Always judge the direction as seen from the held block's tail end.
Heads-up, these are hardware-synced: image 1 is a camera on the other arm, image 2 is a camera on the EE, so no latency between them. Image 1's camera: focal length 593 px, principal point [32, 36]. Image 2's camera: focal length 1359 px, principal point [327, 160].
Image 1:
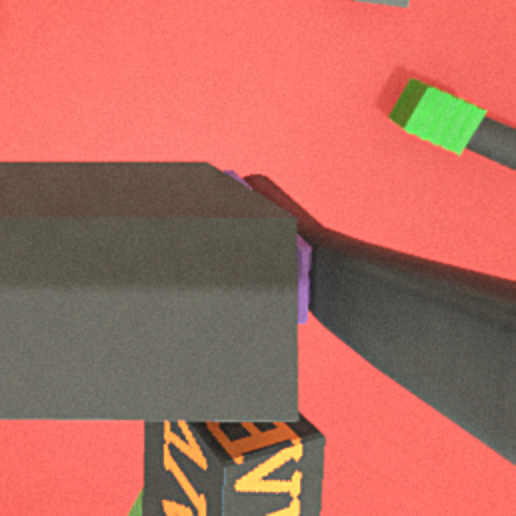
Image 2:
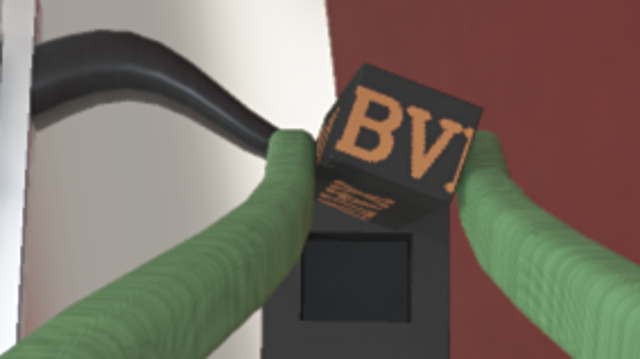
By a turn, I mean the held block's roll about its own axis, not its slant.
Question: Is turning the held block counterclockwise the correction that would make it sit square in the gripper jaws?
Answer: yes
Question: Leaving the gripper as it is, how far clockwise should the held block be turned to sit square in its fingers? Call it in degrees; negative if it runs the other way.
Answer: -18.9
